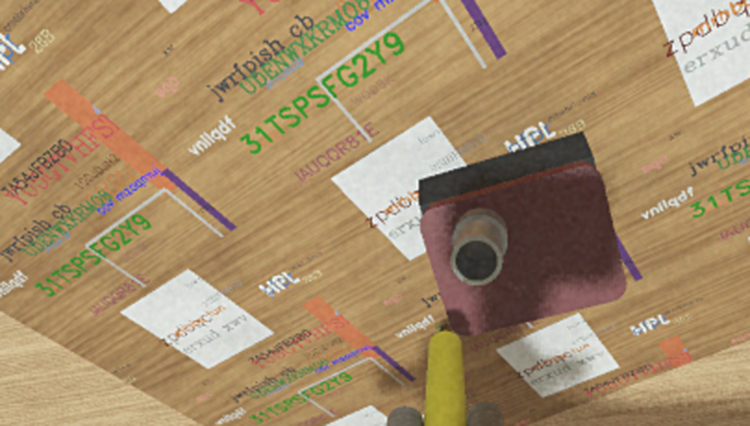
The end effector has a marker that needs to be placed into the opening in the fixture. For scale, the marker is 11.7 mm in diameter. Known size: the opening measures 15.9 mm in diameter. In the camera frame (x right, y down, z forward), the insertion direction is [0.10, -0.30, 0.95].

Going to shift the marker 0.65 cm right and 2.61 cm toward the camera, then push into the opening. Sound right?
No. Tilt the marker's back end 5.3° left, pivoting on its leading end. Then make that move, and guide it straight in.
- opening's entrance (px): (476, 261)
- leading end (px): (445, 324)
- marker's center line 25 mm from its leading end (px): (445, 351)
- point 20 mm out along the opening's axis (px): (473, 277)
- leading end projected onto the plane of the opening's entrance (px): (446, 319)
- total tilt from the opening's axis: 5.6°
